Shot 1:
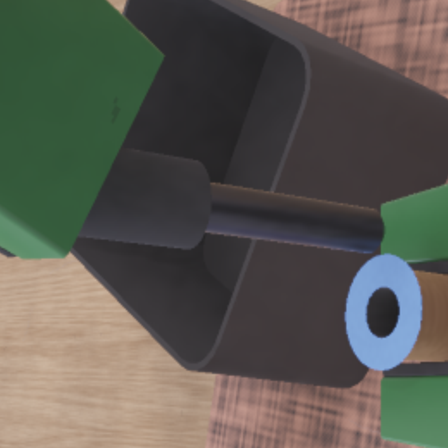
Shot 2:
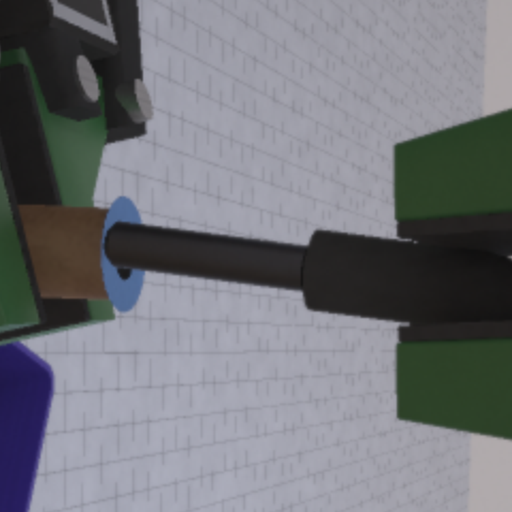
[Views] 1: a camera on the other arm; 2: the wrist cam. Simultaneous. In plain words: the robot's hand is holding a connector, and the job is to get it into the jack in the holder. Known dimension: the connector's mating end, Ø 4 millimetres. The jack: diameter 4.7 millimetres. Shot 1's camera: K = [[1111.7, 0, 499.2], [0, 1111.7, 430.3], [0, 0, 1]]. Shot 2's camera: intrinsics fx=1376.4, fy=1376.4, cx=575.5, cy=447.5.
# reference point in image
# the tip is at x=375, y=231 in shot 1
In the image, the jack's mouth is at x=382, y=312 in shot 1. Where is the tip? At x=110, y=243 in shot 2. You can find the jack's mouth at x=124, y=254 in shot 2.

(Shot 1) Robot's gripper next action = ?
Tilt the connector's back end 5° towards the camera, pivoting on its tip. Move the connector 0.007 m down in the image. Then slide it straight in.
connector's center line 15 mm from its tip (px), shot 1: x=225, y=209
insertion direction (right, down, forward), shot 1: [0.68, 0.00, 0.73]
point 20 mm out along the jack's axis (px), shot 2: x=338, y=263
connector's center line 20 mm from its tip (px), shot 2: x=336, y=272
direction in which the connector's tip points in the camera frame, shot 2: [-0.99, -0.13, 0.04]
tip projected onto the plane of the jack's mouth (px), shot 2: x=92, y=242
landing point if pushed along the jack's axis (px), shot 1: x=388, y=234
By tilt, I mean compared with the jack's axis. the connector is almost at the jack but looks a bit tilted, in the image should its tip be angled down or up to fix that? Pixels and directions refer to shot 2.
its tip should be angled down.
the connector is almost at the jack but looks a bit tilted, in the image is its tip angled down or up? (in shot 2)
its tip is angled up.
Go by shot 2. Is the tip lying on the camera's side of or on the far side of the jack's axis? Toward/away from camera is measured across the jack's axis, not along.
camera's side
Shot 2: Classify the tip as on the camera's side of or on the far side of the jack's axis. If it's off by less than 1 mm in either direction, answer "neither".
camera's side
